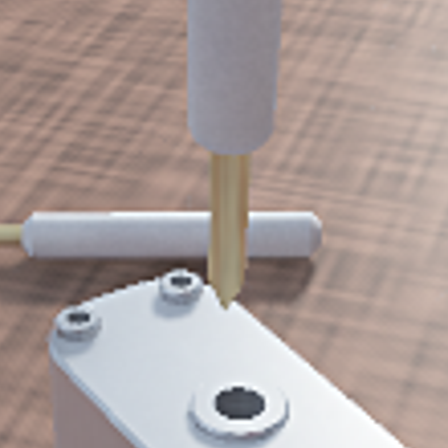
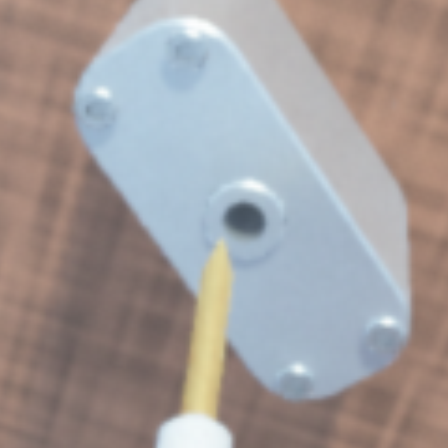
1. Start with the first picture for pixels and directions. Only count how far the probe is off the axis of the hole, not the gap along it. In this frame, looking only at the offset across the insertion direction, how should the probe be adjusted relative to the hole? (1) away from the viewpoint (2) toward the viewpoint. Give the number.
2
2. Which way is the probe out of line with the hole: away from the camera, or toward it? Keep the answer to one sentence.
It is out of line away from the camera.
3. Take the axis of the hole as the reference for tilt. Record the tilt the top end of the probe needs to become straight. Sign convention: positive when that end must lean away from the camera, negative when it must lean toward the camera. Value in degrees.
21°
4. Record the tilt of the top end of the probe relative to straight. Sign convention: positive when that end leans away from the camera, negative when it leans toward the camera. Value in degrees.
-21°
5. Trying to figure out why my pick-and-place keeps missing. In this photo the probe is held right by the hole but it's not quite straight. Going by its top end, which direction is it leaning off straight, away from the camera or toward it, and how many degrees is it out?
Toward the camera, 21°
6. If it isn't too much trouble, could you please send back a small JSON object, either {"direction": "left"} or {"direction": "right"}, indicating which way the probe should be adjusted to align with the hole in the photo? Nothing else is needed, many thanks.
{"direction": "right"}
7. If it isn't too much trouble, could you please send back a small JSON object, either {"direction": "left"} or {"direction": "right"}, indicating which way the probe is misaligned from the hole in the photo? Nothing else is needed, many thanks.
{"direction": "left"}
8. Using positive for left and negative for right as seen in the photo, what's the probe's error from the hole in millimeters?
+1.8 mm
